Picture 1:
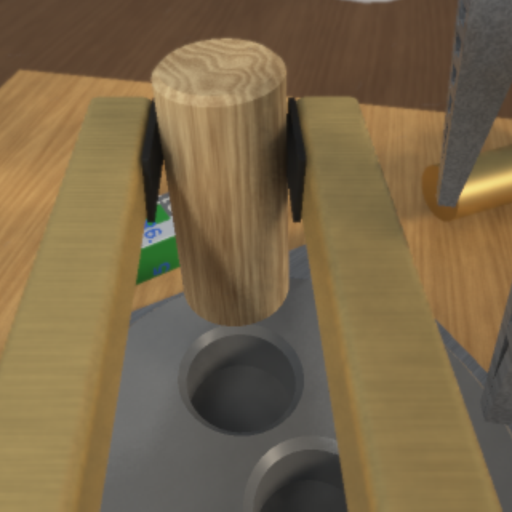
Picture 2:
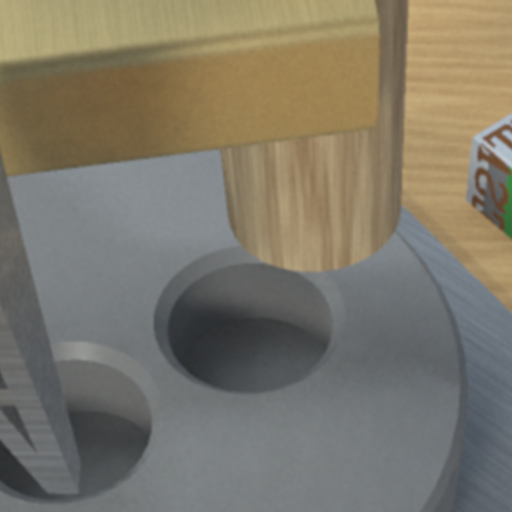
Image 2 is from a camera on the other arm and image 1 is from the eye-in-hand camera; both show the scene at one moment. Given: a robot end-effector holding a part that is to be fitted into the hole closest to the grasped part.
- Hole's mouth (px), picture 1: [240, 374]
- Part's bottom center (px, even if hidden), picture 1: [236, 287]
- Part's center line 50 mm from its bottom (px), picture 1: [222, 114]
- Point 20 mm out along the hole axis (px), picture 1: [239, 321]
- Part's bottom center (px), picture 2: [314, 216]
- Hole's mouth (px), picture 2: [249, 317]
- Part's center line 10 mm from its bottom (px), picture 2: [312, 160]
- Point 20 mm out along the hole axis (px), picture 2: [240, 224]
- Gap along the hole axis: 19.0 mm
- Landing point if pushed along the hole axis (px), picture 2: [317, 304]
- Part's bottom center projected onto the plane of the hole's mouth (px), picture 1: [237, 337]
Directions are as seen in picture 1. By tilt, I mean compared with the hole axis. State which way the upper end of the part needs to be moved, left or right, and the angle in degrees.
Right, 3 degrees
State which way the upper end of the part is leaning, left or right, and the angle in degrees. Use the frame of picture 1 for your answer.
Left, 3 degrees
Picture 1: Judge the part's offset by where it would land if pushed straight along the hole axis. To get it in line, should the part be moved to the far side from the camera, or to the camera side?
To the camera side, 11.2 mm.
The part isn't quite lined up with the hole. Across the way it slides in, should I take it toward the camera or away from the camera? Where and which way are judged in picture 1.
toward
